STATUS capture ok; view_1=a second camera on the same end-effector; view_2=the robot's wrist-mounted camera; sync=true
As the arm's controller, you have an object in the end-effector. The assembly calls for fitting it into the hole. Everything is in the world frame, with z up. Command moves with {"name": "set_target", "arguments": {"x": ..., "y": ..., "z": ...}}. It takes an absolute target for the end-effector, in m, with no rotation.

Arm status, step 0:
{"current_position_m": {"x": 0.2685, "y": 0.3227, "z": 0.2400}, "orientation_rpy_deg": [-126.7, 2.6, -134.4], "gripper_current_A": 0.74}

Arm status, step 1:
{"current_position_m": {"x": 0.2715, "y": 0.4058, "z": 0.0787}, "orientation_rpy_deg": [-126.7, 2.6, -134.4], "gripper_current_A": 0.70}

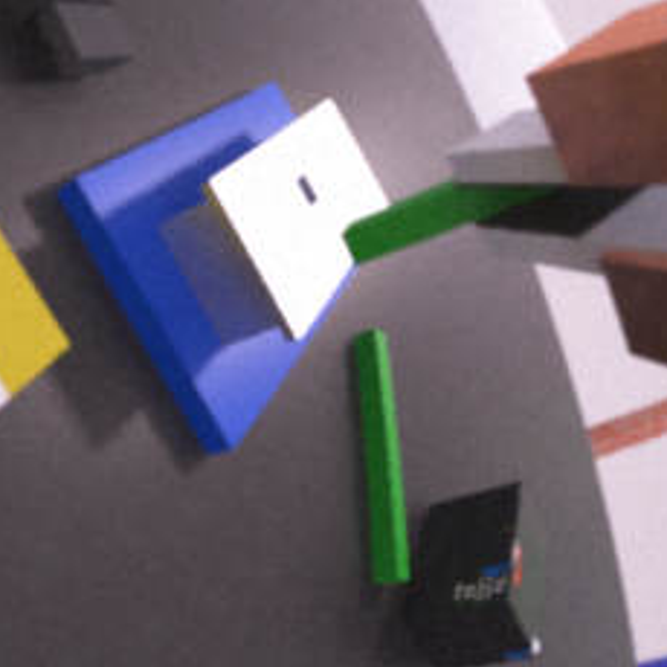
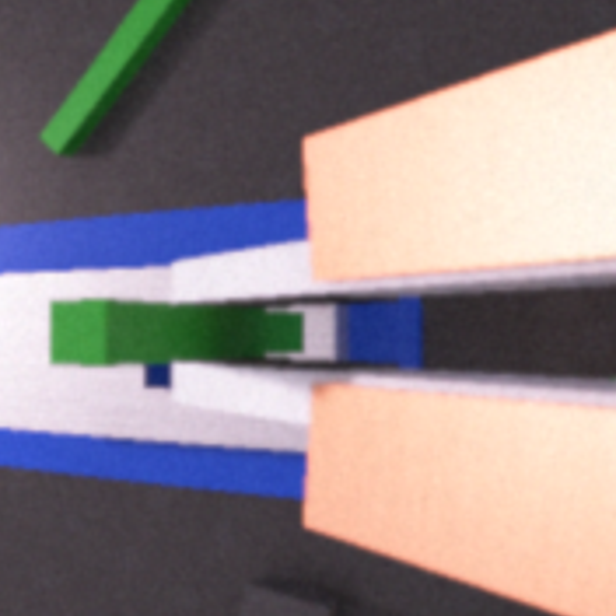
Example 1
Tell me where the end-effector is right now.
{"x": 0.2715, "y": 0.4058, "z": 0.0787}

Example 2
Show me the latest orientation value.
[-126.7, 2.6, -134.4]

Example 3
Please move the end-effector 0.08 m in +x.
{"name": "set_target", "arguments": {"x": 0.3515, "y": 0.4058, "z": 0.0787}}

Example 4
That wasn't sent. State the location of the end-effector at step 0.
{"x": 0.2685, "y": 0.3227, "z": 0.2400}
